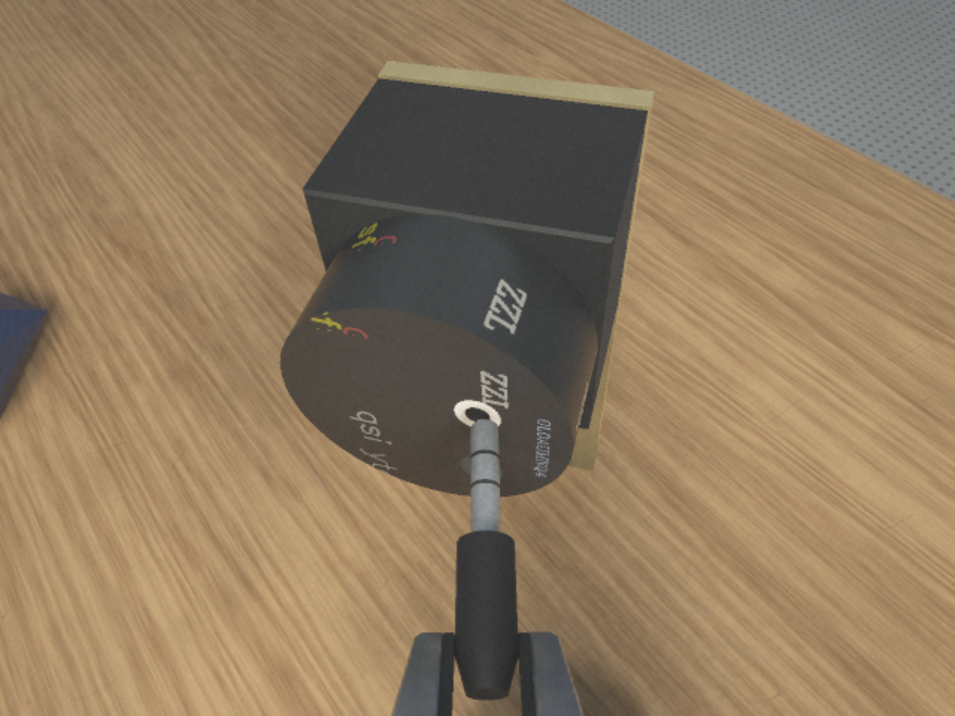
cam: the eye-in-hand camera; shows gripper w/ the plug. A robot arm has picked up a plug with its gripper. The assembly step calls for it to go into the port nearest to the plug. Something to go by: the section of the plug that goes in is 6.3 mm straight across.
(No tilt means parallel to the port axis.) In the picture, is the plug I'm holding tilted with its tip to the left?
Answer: Yes
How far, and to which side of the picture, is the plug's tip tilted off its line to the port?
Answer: 16° to the left
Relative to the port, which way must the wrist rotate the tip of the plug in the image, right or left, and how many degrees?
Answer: Right, 16 degrees
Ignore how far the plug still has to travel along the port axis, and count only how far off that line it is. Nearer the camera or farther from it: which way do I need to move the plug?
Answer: Farther from it.
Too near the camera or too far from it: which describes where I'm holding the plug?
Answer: Too near the camera.
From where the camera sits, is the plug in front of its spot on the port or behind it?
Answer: in front
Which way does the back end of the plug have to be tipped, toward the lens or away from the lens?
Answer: Away from the lens
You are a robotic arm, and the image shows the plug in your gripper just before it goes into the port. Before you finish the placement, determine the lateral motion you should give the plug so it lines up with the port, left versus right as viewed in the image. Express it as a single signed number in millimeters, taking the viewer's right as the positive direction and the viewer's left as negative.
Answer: -2 mm
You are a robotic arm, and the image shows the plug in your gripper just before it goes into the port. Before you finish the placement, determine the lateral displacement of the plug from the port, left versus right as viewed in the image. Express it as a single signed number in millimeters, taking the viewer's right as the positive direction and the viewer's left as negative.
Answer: +2 mm
